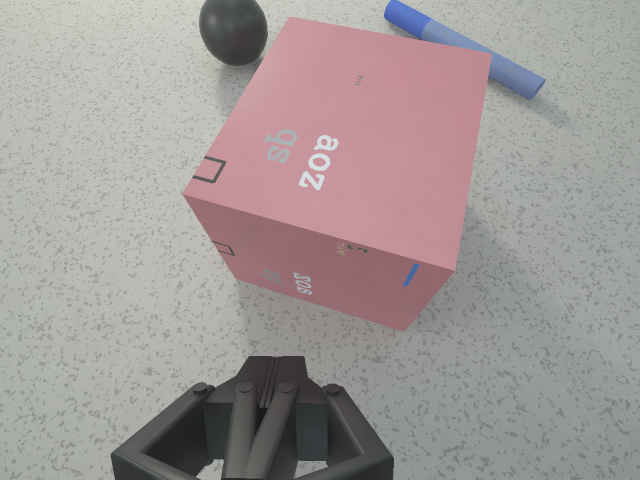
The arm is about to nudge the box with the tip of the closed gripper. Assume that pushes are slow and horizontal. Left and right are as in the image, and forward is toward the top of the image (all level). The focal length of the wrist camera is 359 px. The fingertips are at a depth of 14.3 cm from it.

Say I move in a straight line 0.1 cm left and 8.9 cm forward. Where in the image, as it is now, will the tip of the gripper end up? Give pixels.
(285, 195)

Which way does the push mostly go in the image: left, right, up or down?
up

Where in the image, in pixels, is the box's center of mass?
(348, 179)

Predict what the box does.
It slides, and turns clockwise by about 20° (seen from above).

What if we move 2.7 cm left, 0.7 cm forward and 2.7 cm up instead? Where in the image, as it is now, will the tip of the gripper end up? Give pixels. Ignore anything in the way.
(190, 351)

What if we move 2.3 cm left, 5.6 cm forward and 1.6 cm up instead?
(226, 236)
